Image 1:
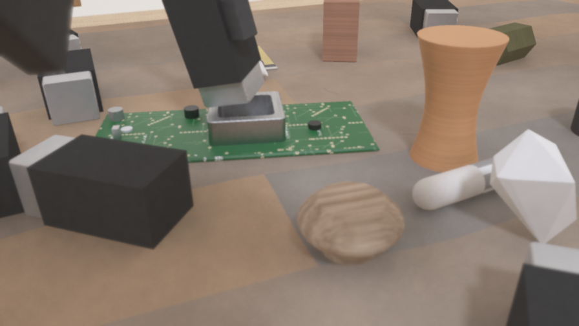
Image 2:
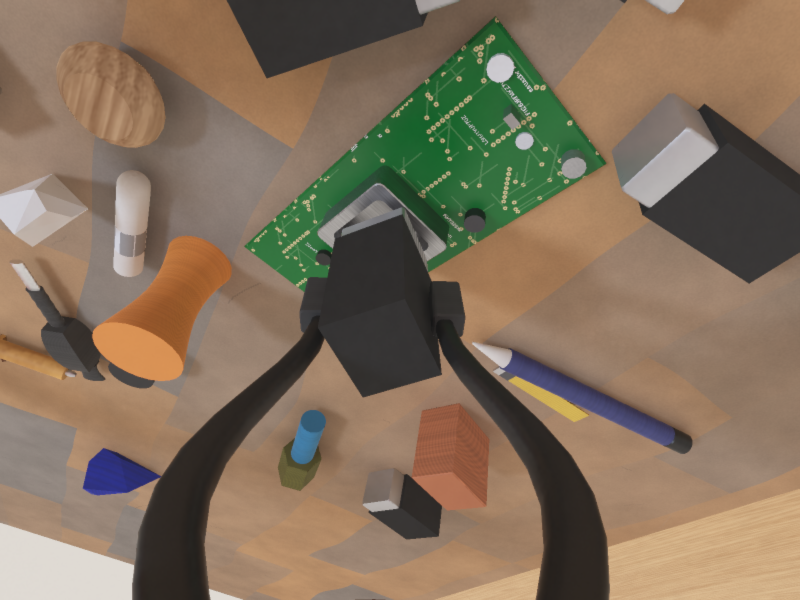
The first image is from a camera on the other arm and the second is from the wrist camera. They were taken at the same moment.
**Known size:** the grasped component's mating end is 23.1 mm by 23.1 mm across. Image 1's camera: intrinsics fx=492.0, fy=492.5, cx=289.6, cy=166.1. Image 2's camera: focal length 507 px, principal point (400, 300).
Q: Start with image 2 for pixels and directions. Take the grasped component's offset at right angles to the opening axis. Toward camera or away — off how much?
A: 3.8 mm toward the camera.

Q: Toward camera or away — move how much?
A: 3.8 mm away from the camera.

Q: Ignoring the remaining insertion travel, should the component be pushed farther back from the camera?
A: Yes.

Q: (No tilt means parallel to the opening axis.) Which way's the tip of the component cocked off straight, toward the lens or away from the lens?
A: Away

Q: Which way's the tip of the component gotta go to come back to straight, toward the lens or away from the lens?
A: Toward

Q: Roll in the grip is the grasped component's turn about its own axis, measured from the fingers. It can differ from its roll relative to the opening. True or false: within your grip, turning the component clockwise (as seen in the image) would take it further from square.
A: False

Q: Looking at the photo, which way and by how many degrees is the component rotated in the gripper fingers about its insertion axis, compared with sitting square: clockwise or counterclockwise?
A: counterclockwise, 24°

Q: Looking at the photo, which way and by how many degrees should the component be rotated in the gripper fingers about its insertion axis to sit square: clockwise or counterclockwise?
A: clockwise, 24°

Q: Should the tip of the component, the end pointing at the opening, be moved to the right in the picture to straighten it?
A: Yes

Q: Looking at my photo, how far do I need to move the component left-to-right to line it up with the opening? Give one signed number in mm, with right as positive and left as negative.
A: -1.9 mm

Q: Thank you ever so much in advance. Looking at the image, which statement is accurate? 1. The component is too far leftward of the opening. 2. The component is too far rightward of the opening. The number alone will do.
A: 2

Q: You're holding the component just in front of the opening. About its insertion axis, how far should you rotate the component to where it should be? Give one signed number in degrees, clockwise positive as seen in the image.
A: -22°

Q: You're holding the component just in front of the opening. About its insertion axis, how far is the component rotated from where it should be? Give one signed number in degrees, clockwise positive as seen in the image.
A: +22°
